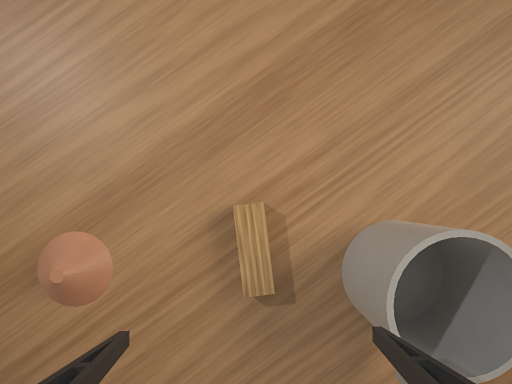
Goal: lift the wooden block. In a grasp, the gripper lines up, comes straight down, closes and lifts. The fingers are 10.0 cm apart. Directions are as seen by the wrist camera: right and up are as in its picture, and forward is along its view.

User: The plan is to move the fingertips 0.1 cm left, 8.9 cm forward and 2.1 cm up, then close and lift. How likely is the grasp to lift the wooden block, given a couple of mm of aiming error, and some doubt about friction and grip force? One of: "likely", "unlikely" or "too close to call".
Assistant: too close to call

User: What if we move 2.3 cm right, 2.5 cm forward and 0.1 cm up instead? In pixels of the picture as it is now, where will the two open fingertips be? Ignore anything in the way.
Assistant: (195, 314) and (401, 310)

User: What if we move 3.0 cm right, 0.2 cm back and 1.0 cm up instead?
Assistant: (201, 316) and (447, 312)
